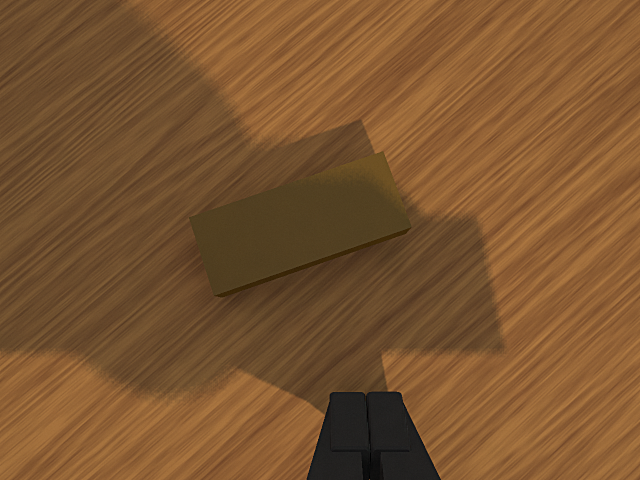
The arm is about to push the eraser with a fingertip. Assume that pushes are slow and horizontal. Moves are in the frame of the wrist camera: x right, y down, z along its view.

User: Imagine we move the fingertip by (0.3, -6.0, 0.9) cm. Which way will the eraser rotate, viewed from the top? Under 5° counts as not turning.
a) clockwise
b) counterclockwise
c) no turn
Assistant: b

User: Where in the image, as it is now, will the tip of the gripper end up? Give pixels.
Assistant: (375, 177)

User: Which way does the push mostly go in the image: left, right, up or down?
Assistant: up

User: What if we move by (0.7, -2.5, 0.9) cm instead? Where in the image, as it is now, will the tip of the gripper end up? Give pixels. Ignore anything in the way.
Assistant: (387, 307)
